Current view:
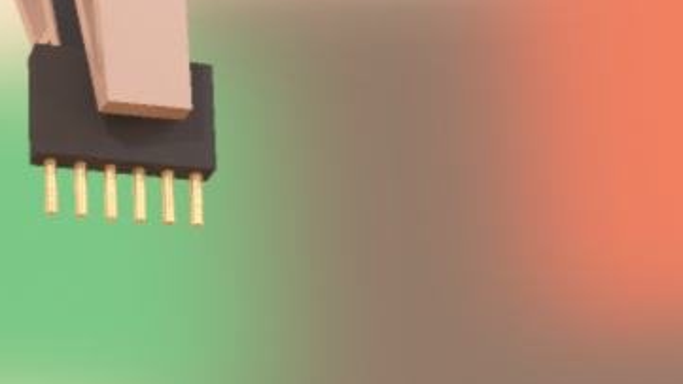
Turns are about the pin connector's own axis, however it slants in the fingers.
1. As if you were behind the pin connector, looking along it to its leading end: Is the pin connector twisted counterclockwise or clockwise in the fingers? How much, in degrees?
9° clockwise
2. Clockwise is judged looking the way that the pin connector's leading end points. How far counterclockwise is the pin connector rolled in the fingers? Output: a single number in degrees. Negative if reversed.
-9
